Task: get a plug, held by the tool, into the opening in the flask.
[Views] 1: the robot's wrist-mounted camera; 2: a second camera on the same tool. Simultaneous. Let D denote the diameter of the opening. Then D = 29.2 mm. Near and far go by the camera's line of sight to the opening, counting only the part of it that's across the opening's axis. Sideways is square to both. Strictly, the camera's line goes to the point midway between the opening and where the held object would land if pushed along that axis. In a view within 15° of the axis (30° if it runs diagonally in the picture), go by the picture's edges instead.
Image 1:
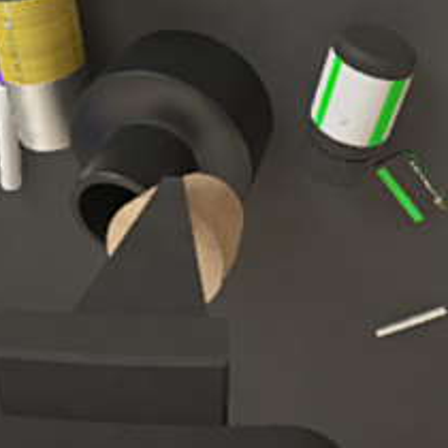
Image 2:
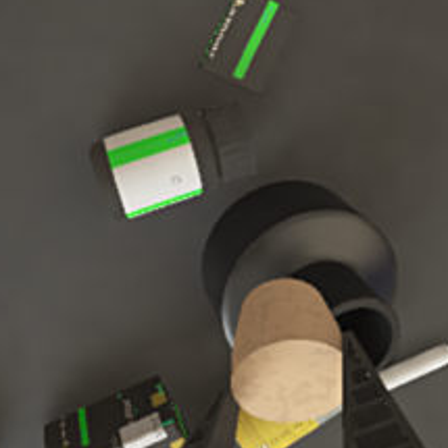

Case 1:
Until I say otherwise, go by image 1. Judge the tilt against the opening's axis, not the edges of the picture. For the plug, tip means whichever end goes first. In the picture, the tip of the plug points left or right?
right
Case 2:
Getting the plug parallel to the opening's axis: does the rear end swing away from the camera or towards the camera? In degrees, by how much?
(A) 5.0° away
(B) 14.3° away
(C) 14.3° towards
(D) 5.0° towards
B
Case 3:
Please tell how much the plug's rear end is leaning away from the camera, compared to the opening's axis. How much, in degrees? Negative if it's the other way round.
-14.3
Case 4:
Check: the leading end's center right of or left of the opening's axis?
right
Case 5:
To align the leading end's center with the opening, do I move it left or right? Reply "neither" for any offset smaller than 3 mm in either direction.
left
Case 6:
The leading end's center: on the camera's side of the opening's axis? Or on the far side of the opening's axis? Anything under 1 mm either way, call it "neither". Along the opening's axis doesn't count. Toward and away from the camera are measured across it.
camera's side
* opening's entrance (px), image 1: (119, 219)
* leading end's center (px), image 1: (203, 213)
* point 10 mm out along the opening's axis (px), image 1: (106, 240)
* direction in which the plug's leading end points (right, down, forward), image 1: [0.25, -0.29, 0.92]
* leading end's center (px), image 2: (283, 311)
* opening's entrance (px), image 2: (352, 346)
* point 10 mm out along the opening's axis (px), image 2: (366, 363)
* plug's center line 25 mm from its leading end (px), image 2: (292, 377)
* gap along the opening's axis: 0.006 m
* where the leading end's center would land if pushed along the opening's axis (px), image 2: (276, 301)
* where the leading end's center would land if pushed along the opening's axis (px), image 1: (209, 200)
